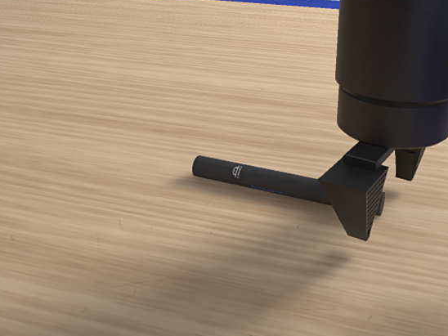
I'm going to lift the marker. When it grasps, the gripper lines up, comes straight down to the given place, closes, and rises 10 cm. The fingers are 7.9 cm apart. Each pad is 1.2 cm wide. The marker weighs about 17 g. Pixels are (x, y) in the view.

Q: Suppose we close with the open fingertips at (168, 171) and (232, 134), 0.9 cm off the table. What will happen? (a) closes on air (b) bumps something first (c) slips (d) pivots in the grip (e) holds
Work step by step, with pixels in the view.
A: Way in: clear.
Between the pads: nothing. They close 0.3 cm to the side of it.
Answer: a
